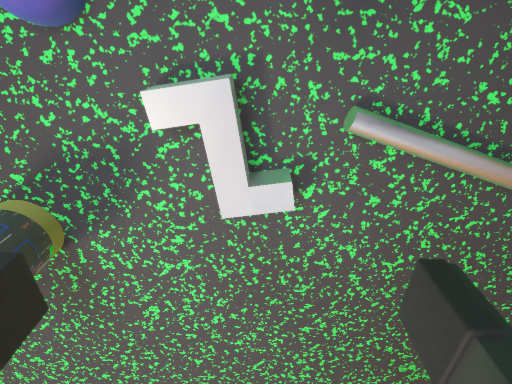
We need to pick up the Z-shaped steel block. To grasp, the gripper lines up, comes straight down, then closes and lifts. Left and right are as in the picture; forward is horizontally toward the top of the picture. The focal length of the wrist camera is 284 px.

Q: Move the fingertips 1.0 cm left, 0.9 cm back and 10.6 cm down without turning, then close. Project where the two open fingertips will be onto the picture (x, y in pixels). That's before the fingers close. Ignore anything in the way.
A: (140, 168) and (310, 170)

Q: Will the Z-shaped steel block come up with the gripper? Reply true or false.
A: false

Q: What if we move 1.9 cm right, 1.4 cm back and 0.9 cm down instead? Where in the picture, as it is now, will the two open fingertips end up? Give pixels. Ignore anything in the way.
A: (124, 293) and (439, 298)

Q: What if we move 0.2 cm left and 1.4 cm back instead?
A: (47, 315) and (387, 320)
